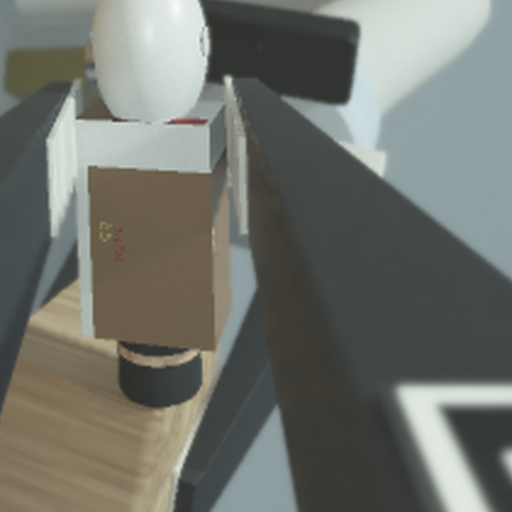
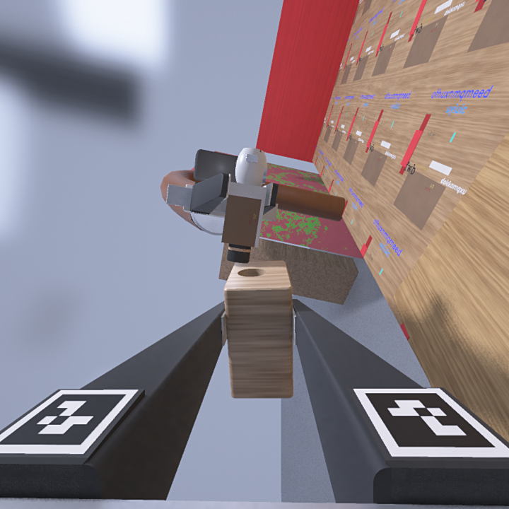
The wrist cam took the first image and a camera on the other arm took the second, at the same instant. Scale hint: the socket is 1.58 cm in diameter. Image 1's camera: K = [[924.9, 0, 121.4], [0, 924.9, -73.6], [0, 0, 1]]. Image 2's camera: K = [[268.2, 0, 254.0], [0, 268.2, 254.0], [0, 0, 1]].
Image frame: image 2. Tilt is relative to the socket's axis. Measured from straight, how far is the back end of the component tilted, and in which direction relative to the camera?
7°, away from the camera

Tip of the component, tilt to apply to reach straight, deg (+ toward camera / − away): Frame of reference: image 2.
-7°

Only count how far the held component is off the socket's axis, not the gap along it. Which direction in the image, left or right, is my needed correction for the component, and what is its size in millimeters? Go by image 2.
Right, 7.9 mm

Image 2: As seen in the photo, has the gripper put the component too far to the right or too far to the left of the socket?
It has put it too far to the left.

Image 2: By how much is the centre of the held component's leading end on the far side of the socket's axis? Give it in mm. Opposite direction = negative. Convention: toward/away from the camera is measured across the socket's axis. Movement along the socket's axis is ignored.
19.9

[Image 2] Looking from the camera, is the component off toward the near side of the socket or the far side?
Far side

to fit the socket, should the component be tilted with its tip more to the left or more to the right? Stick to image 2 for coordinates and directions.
right
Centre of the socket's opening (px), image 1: (137, 336)
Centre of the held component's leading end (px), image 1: (160, 384)
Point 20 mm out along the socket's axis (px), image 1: (156, 231)
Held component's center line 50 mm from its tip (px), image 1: (150, 85)
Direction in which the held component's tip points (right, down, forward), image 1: [0.03, 1.00, 0.06]
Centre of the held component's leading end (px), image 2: (237, 261)
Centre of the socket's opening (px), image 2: (251, 272)
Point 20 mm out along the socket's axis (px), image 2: (250, 236)
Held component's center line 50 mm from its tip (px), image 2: (249, 179)
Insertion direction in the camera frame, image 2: [0.04, 0.97, 0.22]
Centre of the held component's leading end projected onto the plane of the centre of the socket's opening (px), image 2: (237, 263)
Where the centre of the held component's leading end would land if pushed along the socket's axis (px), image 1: (158, 394)
